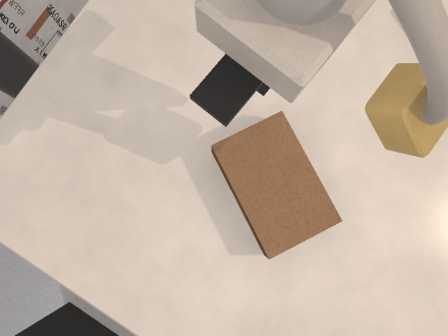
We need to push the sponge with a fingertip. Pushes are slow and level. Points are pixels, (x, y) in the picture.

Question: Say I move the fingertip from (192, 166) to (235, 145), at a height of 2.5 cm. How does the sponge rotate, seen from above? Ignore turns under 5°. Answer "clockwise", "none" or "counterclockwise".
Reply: clockwise
